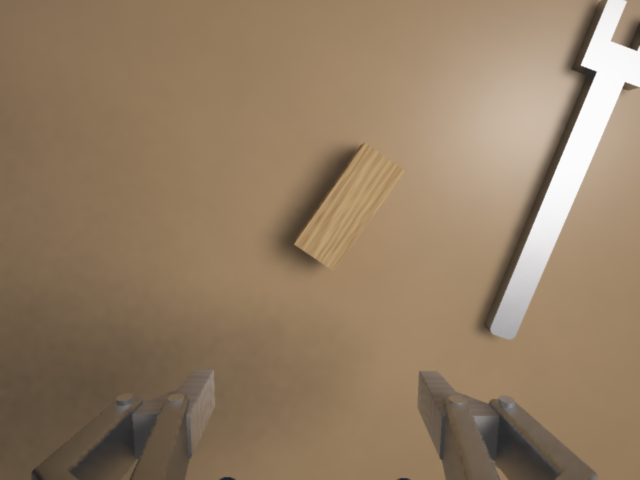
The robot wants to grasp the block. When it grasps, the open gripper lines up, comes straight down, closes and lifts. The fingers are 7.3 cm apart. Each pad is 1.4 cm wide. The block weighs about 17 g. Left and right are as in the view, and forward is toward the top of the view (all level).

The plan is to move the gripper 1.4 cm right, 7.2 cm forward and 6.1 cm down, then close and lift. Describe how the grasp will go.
It's held firmly, and lifts cleanly.

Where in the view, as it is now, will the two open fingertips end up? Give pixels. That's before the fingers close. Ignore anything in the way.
(268, 182) and (421, 184)

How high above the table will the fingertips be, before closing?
1.1 cm
